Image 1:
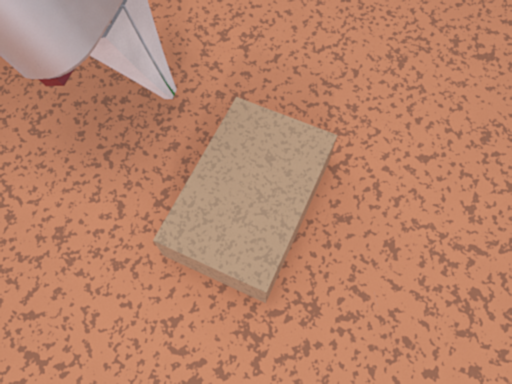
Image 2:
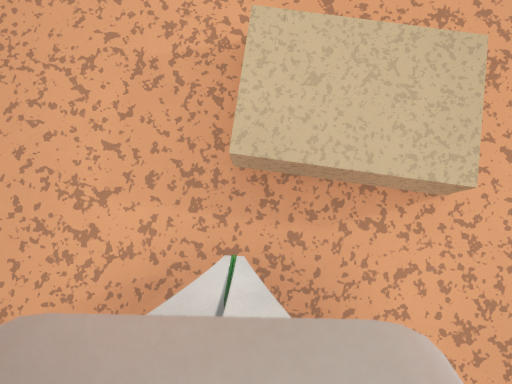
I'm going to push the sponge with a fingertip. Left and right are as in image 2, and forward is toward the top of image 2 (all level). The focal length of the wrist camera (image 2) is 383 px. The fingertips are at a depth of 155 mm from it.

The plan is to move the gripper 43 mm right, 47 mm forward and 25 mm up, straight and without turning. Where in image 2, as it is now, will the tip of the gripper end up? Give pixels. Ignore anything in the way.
(352, 131)

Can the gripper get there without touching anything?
Yes

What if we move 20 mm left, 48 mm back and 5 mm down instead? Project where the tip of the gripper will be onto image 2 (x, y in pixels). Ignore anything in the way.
(184, 381)

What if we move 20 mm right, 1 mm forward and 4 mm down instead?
(281, 257)

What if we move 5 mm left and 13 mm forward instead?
(221, 228)

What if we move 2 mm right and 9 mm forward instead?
(239, 238)
